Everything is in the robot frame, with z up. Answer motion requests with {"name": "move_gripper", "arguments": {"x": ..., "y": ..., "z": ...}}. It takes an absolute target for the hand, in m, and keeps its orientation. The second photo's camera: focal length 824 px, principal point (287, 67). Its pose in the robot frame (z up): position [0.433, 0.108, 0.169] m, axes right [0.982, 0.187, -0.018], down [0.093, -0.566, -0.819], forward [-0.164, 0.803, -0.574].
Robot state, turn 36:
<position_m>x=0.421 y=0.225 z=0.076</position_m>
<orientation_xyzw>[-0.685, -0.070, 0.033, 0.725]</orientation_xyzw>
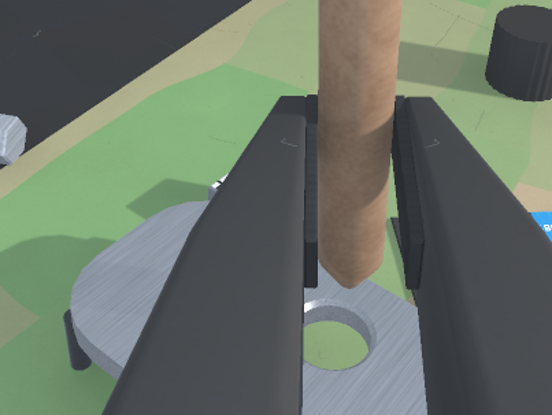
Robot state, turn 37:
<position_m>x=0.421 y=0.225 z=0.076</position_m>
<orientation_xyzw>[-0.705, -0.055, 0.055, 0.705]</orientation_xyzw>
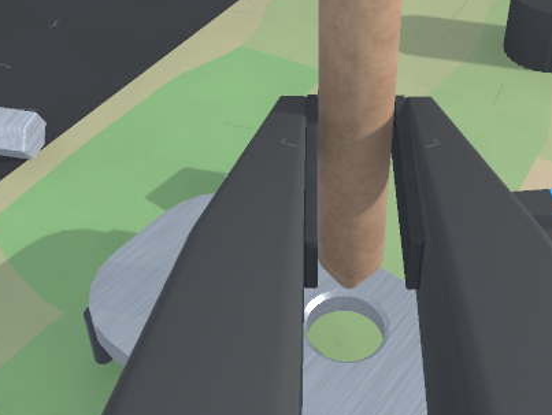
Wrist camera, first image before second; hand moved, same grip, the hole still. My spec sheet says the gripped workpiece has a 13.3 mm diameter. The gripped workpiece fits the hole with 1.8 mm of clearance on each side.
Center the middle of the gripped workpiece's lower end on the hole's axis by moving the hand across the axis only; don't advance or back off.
{"name": "move_gripper", "arguments": {"x": 0.421, "y": 0.224, "z": 0.076}}
